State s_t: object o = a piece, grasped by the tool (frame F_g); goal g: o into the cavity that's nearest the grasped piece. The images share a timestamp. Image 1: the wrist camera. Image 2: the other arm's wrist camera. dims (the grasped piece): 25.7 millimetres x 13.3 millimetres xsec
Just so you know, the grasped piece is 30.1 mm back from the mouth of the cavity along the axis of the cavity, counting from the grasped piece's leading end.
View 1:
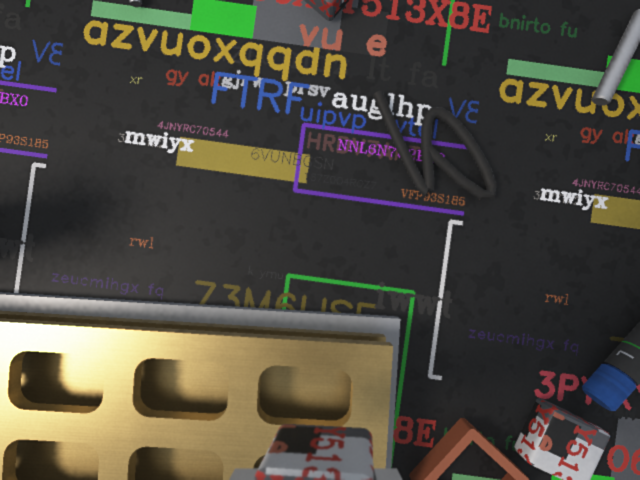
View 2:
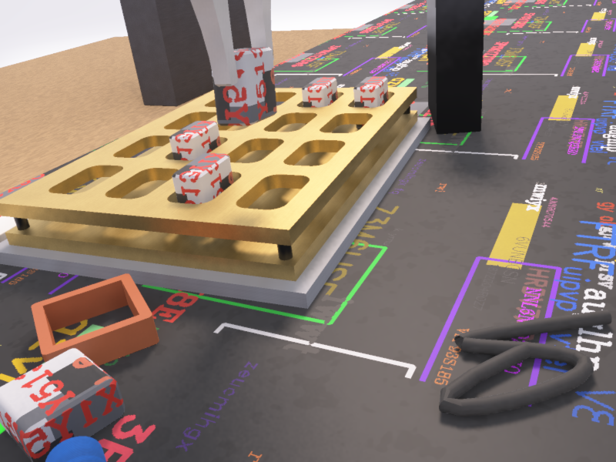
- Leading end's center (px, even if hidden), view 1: x=324, y=448
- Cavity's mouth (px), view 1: x=304, y=396
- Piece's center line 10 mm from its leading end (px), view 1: x=320, y=468
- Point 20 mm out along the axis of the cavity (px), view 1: x=302, y=421
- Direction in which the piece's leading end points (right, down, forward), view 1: [0.12, 0.01, 0.99]
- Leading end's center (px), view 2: x=248, y=119
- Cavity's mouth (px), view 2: x=273, y=190
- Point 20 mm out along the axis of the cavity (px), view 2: x=266, y=141
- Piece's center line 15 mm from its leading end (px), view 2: x=244, y=76
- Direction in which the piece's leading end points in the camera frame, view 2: [0.06, 0.94, 0.34]
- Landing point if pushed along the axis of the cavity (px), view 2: x=260, y=197
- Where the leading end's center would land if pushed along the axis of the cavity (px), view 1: x=323, y=405
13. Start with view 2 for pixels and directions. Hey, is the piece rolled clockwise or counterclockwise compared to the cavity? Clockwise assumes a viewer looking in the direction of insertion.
Counterclockwise
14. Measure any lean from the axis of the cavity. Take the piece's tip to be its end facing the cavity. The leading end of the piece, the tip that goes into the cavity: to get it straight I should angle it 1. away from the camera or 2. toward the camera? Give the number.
1
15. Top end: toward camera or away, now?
away
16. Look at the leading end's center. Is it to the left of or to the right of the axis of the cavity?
Left
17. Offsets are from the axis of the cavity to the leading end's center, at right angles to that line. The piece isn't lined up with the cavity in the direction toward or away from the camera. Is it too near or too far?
Too near
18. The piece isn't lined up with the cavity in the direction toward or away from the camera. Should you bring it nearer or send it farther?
Farther
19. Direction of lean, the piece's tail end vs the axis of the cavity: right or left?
Right
